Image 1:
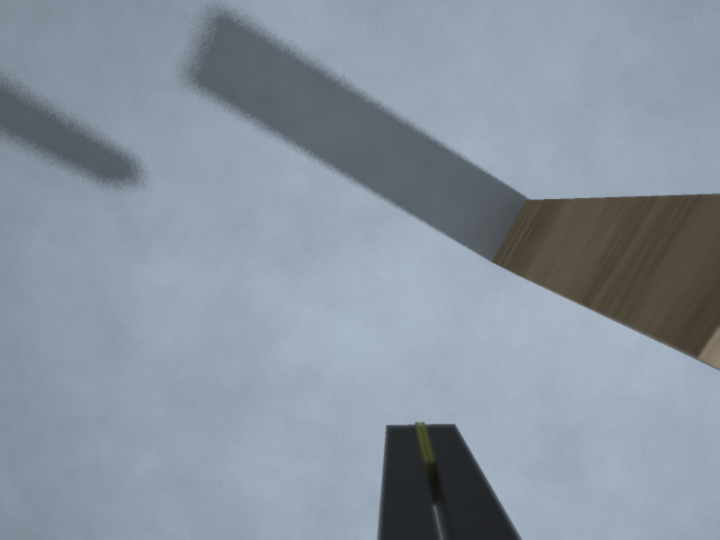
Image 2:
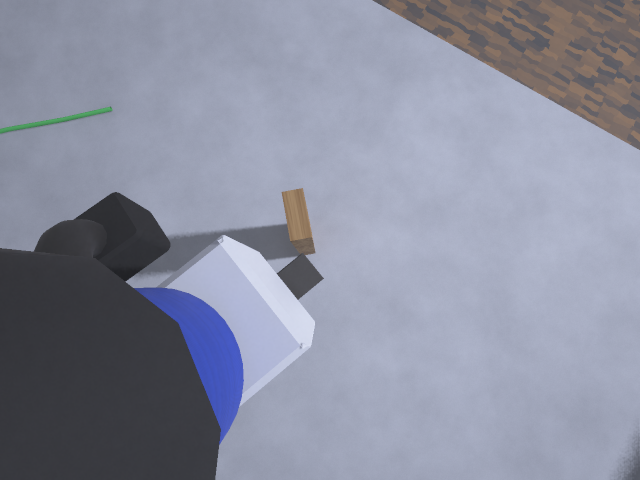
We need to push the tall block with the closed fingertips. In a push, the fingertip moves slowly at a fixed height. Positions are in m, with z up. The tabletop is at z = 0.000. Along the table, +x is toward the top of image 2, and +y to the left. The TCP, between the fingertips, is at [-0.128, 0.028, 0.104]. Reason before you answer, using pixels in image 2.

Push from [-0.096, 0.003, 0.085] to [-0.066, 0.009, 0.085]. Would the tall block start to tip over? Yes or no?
Center of mass: [302, 228]
Path: [301, 269] to [294, 228]
The push is 0.085 m up, and the edge of the base is 0.016 m past the center of mass.
Tipping takes table friction over about 0.2, and most tables have more.
Answer: Yes
